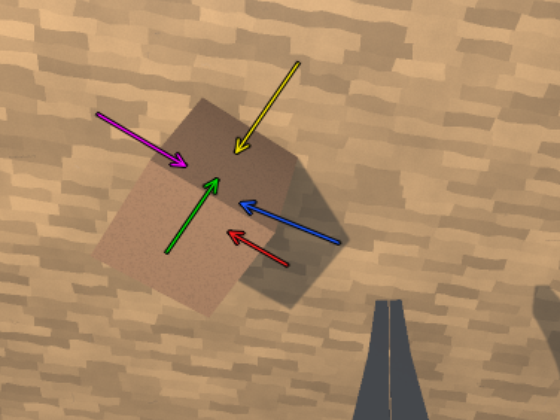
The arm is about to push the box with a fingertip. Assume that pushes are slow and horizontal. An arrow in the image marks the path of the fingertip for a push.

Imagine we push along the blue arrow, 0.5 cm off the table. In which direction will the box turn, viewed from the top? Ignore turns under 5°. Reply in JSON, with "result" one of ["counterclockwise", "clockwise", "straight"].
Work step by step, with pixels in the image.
The push goes from (338, 242) to (241, 203).
In the image, it goes mostly left.
The center of mass is at (205, 201). Projected to the push's height, it's at (222, 171).
The push's line passes below the center of mass.
Pushing left, below the center of mass, turns it clockwise.
Answer: {"result": "clockwise"}
